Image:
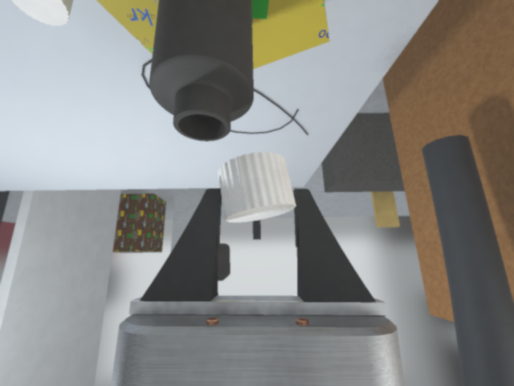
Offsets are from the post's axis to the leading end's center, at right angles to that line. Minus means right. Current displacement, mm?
-26.4 mm
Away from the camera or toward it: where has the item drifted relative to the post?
Away from it
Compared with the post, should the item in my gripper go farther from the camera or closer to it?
It should go closer to the camera.
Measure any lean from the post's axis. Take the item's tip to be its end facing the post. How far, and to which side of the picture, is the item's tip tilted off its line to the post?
10° to the left
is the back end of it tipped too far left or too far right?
right
